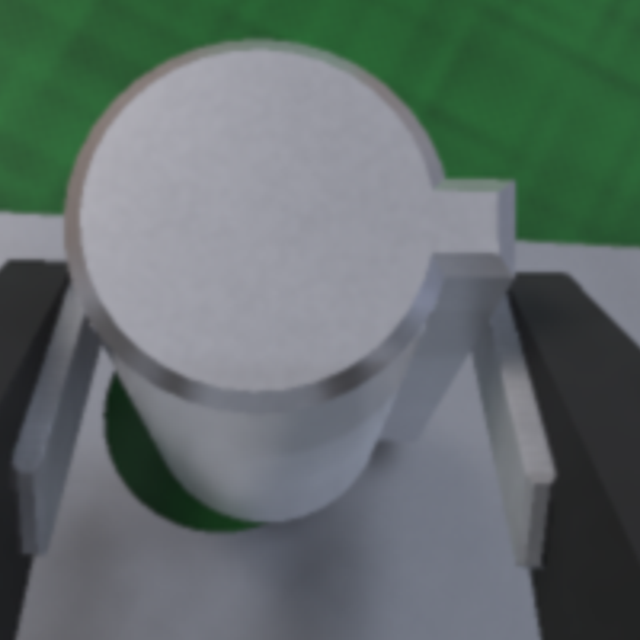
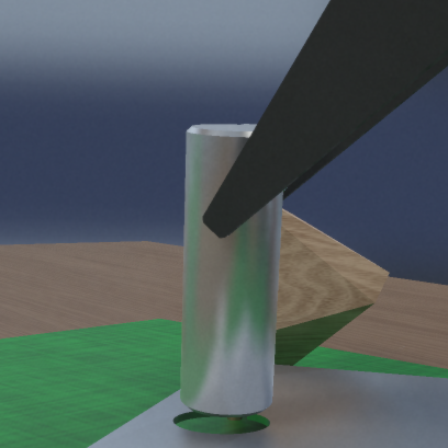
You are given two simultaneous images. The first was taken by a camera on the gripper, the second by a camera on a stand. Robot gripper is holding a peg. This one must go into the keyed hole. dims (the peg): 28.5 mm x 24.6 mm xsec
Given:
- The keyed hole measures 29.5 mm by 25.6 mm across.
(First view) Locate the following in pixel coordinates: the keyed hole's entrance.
x=219, y=418

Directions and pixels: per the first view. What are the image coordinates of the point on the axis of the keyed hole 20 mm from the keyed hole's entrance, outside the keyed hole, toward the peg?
x=232, y=377

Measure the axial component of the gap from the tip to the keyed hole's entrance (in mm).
3.8 mm

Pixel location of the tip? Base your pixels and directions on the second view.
x=226, y=402

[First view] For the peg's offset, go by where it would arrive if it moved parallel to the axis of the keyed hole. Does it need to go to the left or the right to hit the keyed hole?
left

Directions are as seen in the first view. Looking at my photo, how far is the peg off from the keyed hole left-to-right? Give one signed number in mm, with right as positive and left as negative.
+4.9 mm

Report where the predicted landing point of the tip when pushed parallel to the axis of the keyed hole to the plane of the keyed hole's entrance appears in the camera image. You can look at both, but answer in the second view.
x=225, y=416

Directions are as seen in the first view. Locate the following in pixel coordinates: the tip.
x=266, y=410

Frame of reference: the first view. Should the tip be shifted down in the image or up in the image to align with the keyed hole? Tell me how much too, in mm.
Down, 0.2 mm

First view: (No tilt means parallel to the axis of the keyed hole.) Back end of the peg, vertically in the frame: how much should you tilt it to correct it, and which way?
2°, up

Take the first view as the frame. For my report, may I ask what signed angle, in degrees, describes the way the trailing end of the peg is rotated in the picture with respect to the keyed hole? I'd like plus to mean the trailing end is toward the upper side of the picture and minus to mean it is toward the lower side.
-2°

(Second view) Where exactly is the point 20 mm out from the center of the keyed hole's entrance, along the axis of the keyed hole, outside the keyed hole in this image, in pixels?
x=223, y=346

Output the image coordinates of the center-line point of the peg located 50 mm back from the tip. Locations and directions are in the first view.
x=261, y=300

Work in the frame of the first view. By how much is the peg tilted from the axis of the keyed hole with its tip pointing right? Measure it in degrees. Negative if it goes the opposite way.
6

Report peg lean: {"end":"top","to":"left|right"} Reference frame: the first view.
{"end":"top","to":"left"}

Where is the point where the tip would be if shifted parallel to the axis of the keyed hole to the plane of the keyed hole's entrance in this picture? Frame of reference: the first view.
x=263, y=417

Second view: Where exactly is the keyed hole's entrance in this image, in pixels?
x=221, y=421
